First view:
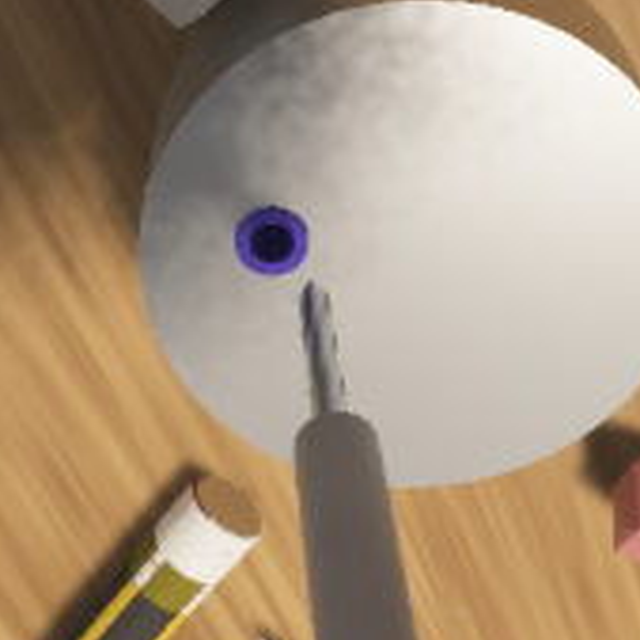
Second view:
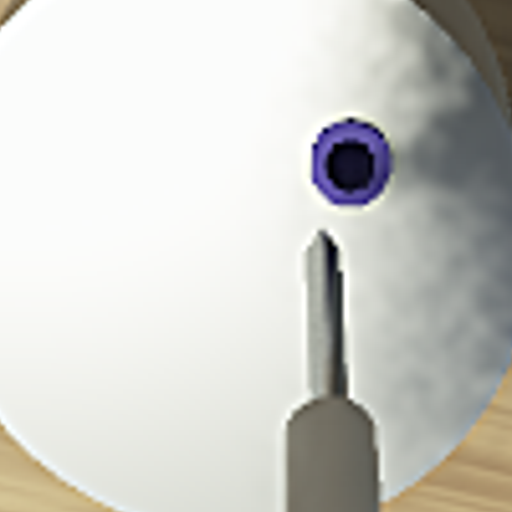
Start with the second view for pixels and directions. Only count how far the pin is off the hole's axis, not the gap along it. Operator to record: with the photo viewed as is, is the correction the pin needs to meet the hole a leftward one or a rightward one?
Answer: Rightward

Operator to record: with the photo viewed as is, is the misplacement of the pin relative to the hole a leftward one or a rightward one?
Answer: Leftward

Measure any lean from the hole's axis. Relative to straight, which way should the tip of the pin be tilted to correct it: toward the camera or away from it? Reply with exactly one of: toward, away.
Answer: away

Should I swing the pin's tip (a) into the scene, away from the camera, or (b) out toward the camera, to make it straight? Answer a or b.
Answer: a

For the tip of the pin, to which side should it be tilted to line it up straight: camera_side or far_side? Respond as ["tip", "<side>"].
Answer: ["tip", "far_side"]

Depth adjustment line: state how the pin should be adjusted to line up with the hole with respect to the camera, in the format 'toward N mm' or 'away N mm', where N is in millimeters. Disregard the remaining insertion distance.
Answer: toward 4 mm

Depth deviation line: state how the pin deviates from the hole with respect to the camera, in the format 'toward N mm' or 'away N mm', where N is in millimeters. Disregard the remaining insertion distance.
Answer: away 4 mm

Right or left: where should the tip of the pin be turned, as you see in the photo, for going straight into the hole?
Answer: right

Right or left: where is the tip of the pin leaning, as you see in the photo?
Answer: left

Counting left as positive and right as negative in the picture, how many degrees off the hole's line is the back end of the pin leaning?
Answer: -2°
